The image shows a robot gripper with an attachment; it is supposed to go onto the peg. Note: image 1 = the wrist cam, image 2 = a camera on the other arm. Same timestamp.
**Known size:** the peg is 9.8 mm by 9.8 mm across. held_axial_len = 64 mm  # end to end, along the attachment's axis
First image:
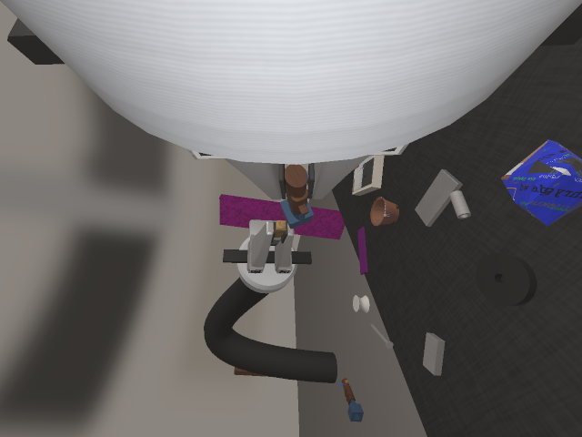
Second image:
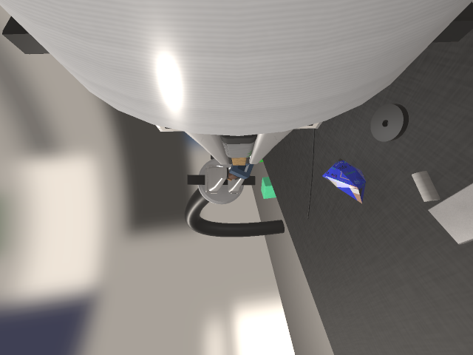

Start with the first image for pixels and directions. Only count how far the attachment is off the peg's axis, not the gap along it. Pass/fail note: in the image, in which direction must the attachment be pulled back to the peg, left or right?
Left
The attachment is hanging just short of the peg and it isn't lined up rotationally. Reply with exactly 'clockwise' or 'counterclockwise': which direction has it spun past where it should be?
counterclockwise
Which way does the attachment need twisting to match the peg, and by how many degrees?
Clockwise, 22.9°
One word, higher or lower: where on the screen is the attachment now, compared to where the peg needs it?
lower
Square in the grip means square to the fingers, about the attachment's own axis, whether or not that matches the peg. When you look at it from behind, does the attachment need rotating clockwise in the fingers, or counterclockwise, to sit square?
clockwise
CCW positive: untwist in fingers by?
-22.9°
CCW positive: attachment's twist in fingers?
+22.9°
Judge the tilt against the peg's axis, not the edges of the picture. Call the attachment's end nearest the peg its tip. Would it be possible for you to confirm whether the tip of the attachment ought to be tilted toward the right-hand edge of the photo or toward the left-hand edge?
It ought to be tilted toward the left-hand edge.
